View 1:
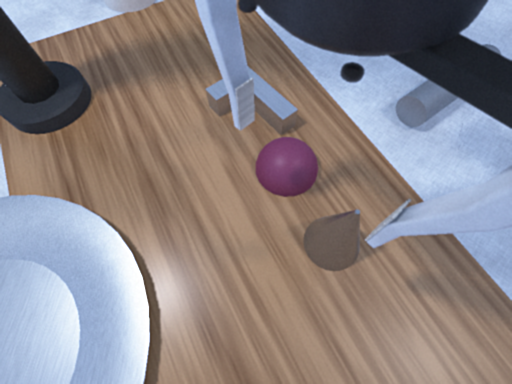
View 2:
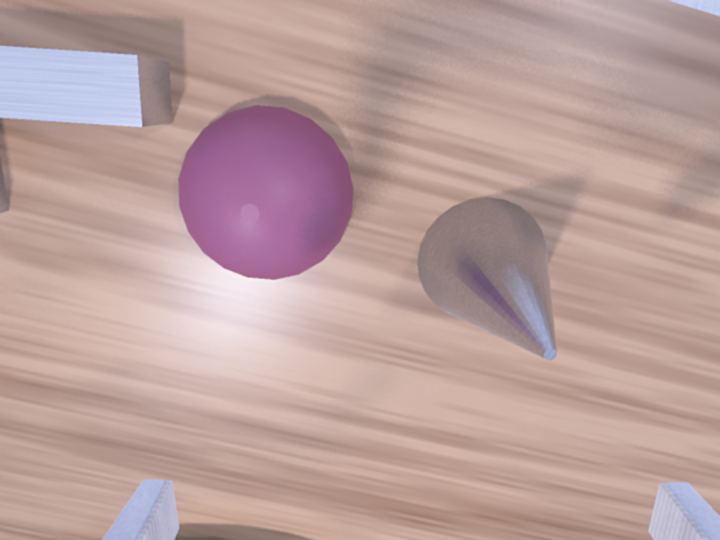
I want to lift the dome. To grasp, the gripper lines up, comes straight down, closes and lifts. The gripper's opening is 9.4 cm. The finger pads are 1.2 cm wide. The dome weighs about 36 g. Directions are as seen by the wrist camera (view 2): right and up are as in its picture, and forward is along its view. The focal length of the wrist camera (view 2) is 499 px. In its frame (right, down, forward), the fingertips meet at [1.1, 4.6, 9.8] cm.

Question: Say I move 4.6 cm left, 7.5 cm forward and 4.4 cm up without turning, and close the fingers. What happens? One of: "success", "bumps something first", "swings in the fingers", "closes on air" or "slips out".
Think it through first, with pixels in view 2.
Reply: Open fingertips: [123, 275] and [394, 276]
Their height above the table: 1.5 cm
Way in: clear.
The fingers overlap it by 0.8 cm from their tips.
They meet a corner or a slope.
That's too steep for friction to hold.
Answer: slips out

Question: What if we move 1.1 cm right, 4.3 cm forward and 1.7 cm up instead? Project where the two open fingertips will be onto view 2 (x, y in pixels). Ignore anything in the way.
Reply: [270, 372] and [603, 373]

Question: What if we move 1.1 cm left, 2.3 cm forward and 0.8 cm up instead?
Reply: [165, 426] and [551, 428]

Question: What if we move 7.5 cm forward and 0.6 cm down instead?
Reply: [255, 420] and [526, 421]

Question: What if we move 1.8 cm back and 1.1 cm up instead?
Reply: [134, 488] and [719, 492]

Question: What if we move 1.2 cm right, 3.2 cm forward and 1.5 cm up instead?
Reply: [268, 388] and [627, 389]

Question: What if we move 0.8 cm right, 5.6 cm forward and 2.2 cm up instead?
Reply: [267, 347] and [571, 348]
